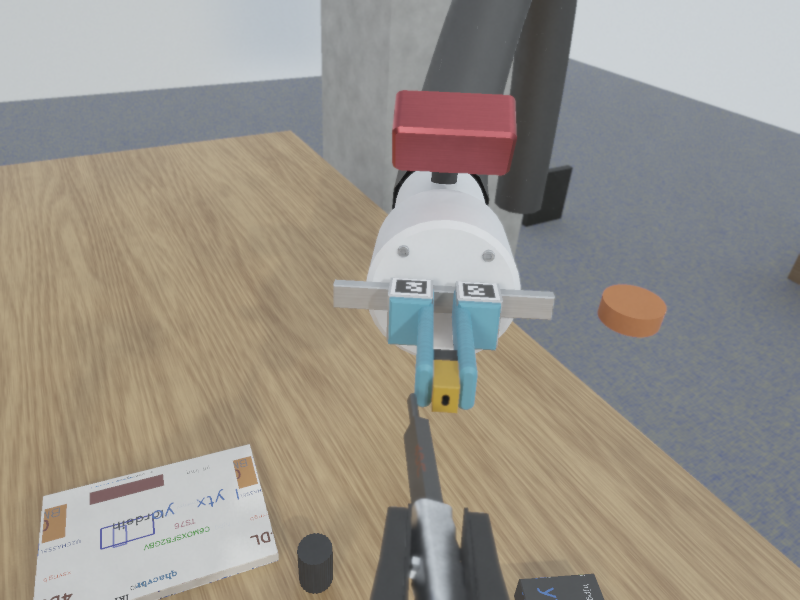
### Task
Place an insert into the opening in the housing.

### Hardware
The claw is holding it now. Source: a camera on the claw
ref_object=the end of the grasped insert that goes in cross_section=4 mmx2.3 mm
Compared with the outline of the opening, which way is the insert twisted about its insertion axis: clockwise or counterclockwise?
It's twisted clockwise.
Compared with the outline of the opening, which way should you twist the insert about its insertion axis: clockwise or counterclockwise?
Twist it counterclockwise.
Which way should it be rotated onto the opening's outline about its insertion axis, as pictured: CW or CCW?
CCW
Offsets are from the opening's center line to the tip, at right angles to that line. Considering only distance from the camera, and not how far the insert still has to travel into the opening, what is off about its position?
It is too close to the camera
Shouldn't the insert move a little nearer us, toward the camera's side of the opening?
No
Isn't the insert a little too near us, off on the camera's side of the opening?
Yes
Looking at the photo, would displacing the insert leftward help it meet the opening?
No
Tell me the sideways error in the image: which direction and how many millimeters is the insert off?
Left, 10.3 mm
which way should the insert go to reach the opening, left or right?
right
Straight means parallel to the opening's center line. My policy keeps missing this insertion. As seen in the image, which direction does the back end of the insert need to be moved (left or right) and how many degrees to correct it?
Left, 6.9 degrees
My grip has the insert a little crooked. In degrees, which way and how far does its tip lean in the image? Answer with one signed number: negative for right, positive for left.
6.9°
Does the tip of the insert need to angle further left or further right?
Further right
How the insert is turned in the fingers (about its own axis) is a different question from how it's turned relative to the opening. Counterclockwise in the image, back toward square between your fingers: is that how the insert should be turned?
Yes
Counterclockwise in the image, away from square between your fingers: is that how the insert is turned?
No
